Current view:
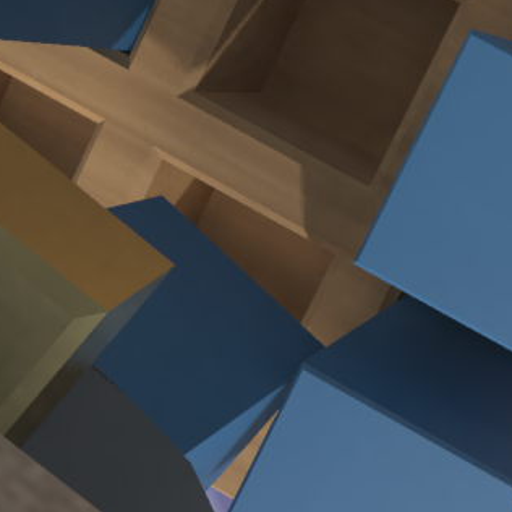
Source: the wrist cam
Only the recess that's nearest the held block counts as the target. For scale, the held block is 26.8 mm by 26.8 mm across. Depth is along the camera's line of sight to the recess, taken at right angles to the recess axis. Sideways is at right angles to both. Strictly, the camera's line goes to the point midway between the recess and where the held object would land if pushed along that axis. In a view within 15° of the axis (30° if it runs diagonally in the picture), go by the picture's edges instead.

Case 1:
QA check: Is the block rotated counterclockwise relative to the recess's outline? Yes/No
No

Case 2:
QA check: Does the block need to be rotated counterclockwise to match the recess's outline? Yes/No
Yes

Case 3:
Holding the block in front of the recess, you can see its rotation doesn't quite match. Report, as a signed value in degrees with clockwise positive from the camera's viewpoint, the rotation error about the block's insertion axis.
+14 degrees

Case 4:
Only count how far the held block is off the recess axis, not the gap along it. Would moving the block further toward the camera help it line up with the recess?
No

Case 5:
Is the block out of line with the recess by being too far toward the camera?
Yes

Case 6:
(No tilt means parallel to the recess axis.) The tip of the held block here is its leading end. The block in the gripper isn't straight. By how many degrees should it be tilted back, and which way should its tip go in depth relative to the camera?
2°, tip away from the camera

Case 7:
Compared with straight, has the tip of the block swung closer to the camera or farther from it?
closer

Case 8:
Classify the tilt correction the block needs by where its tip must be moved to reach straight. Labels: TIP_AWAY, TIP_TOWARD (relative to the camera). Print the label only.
TIP_AWAY

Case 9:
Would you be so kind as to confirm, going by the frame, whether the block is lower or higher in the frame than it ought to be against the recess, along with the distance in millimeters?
Lower, 5.7 mm

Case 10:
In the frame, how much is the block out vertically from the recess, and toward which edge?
5.7 mm, toward the bottom edge
